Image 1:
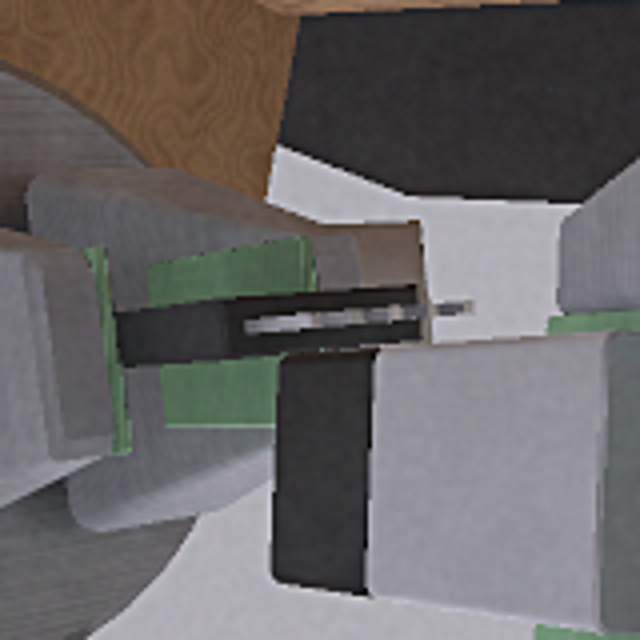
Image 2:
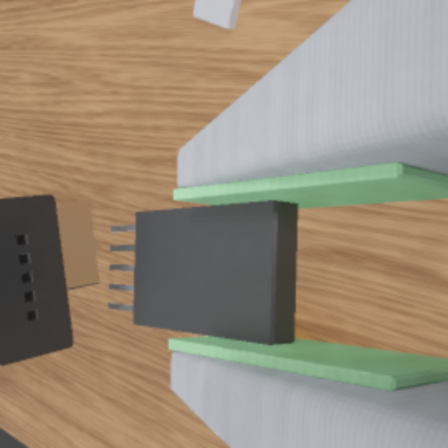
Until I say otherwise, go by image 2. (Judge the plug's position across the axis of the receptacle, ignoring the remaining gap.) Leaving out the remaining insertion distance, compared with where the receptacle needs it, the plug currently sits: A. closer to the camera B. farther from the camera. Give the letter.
B
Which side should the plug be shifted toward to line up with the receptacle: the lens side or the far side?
the lens side
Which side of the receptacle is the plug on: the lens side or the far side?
the far side
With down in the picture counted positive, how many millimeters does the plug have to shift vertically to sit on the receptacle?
1.9 mm
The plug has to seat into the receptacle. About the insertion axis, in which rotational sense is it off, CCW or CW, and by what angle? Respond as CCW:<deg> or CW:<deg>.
CW:10.1
